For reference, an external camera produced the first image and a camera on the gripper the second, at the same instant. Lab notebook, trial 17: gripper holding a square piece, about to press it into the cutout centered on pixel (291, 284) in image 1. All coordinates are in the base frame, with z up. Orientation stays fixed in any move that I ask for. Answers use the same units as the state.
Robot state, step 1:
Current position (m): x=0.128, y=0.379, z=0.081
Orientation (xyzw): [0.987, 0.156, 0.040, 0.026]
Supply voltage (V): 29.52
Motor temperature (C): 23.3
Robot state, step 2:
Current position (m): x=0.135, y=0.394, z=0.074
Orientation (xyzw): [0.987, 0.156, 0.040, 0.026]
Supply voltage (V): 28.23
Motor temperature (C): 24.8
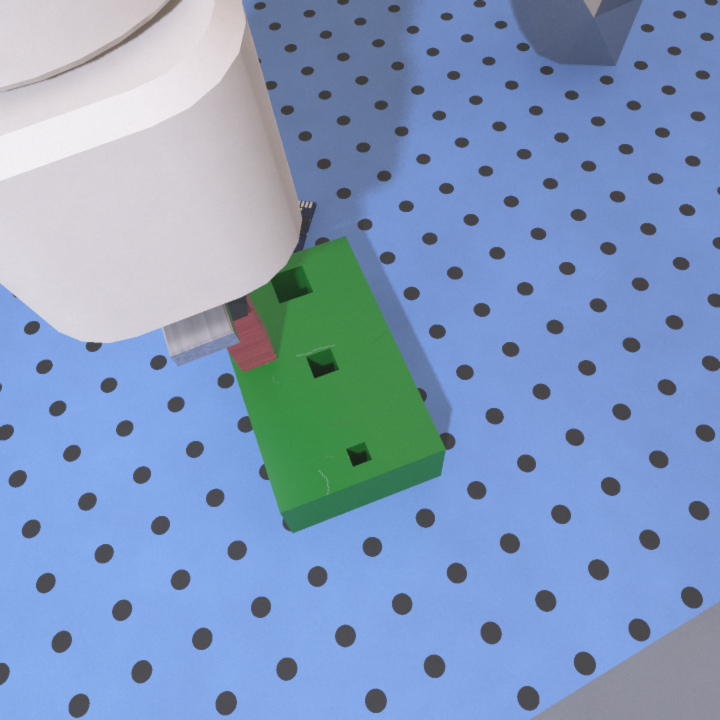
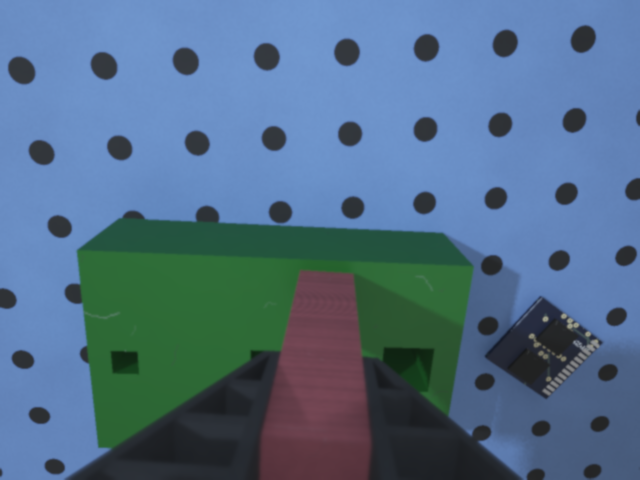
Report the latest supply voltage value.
28.23 V

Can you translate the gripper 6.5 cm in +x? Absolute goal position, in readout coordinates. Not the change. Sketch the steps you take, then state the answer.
Now at x=0.135, y=0.394, z=0.074
Move by x=0.065, y=0.000, z=0.000
x: 0.135 + 0.065 = 0.200
y: 0.394 + 0.000 = 0.394
z: 0.074 + 0.000 = 0.074
=> x=0.200, y=0.394, z=0.074

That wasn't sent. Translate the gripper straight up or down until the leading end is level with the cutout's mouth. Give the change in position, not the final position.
x=0.000, y=0.000, z=-0.001

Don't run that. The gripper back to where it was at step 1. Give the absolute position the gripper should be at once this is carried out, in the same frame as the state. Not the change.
x=0.128, y=0.379, z=0.081
